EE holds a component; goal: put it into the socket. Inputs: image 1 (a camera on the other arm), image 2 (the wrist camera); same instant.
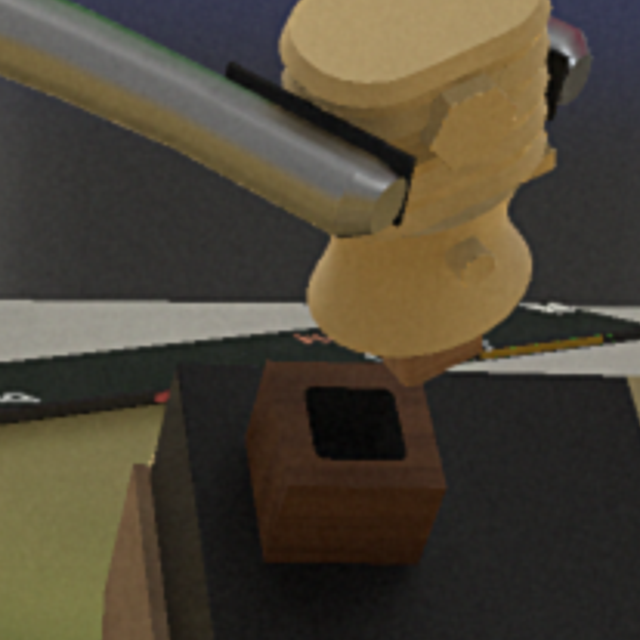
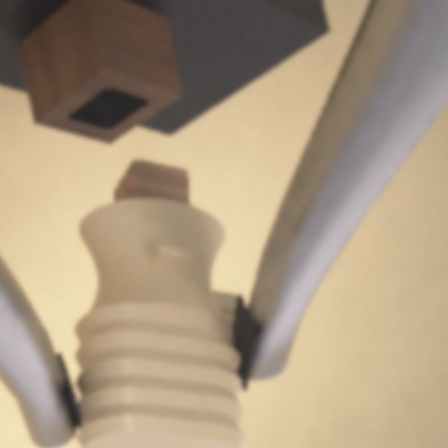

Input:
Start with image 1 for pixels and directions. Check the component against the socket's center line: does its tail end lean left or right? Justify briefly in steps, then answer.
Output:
Tip at (420, 341)
30 mm back along its center line: (416, 103)
If it were straight, that would be at (503, 99)
The difference has a component of 80.7 px left
At about 12.16 px/mm, that's 80.7 / 12.16 = 6.6 mm
Its tail end leans asin(6.6 / 30) = 13° that way, so its tip points right
So: left
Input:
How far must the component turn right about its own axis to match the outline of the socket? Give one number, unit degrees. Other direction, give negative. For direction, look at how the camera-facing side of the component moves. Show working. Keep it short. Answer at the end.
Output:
Across its tip, its midline runs from (382, 360) to (458, 322)
Matched to the socket, that would run from (376, 347) to (465, 335)
So it's rolled about 23° right
So: -23
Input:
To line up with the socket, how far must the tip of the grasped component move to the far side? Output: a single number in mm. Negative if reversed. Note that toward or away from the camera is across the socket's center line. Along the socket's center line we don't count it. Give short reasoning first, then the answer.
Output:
Image 1: tip at (420, 341), socket at (355, 423)
Image 2: tip at (150, 180), socket at (108, 109)
Let g be the gap along the axis, d the offset away from image 1's camera, and s the offset to the right in image 1
s ≈ 3.4 mm
In image 1 it looks 9.0 mm out along the axis: 0.67 g + 0.74 d - 0.01 s = 9.0
In image 2 it looks 10.2 mm out along the axis: 0.89 g - 0.14 d + 0.43 s = 10.2
Solving: g = 10.3 mm, d = 2.9 mm
So: -2.9
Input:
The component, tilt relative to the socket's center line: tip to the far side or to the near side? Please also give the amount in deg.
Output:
6° to the far side
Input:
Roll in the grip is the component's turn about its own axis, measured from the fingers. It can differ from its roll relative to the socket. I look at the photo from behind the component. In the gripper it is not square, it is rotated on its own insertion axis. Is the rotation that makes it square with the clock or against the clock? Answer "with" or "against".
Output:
against
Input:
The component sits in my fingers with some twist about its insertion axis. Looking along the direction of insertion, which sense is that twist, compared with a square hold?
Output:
Clockwise
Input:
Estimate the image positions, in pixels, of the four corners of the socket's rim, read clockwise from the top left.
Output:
(302, 386), (393, 388), (408, 461), (315, 459)
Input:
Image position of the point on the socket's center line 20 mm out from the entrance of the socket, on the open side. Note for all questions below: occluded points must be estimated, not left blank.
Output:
(402, 276)
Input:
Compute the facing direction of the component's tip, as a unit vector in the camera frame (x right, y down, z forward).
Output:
[0.08, 0.70, 0.71]
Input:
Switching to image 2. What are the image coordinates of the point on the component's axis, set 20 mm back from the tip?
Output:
(155, 310)
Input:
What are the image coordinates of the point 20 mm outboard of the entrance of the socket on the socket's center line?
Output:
(138, 246)
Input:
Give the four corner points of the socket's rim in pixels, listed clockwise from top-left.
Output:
(64, 118), (107, 86), (152, 101), (109, 131)
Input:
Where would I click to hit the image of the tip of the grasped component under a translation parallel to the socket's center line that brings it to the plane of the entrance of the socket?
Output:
(135, 111)
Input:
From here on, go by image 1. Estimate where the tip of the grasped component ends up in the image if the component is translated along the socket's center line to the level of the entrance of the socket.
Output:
(396, 414)
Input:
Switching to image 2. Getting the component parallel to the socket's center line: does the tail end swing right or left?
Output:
right
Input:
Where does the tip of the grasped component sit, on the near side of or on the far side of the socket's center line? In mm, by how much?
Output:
2.4 mm to the far side
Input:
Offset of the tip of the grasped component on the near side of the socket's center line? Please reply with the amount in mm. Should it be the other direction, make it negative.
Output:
-2.4
